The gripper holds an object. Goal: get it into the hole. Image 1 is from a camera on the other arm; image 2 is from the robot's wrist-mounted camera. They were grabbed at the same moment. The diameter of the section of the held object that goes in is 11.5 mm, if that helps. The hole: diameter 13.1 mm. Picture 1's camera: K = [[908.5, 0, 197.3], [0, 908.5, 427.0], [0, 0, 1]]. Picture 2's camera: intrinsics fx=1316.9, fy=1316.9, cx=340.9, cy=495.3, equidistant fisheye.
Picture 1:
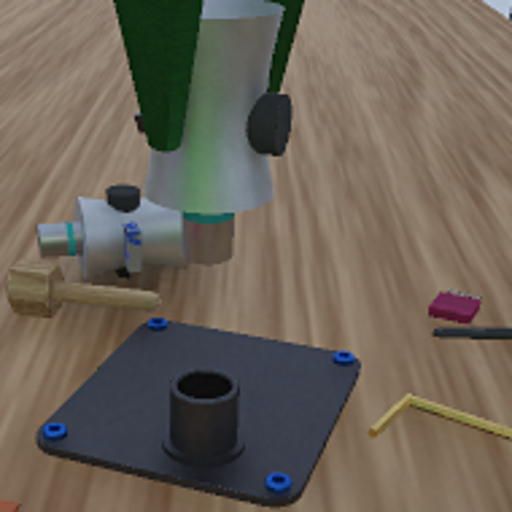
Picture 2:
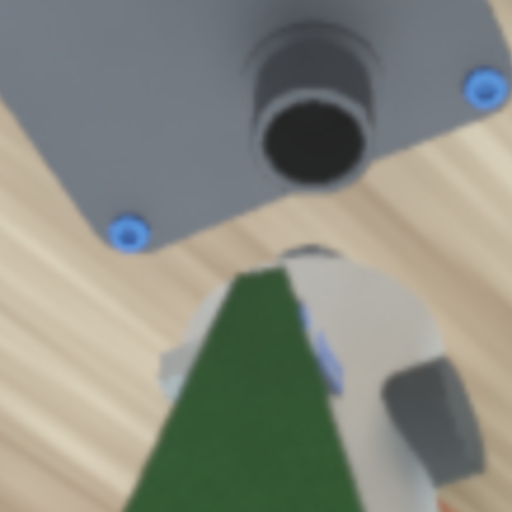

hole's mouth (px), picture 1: [204, 384]
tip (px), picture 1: [207, 255]
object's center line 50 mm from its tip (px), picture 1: [211, 11]
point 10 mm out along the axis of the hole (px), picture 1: [205, 347]
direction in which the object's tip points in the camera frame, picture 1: [-0.01, 0.84, 0.54]
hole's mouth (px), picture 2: [313, 145]
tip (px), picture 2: [311, 284]
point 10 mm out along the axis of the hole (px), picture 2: [314, 183]
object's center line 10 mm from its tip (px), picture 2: [311, 338]
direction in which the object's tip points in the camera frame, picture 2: [-0.02, -0.71, 0.70]
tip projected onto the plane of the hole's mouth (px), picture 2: [310, 140]
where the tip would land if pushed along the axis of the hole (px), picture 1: [205, 382]
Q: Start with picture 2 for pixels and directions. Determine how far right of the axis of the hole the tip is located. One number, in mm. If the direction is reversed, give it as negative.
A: -0.5
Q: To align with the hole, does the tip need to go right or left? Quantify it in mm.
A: right, 0.5 mm
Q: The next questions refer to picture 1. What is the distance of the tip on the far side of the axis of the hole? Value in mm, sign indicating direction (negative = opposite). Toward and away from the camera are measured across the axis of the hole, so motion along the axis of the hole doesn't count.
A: 0.8
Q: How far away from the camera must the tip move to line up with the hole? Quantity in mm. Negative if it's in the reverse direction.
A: -0.8
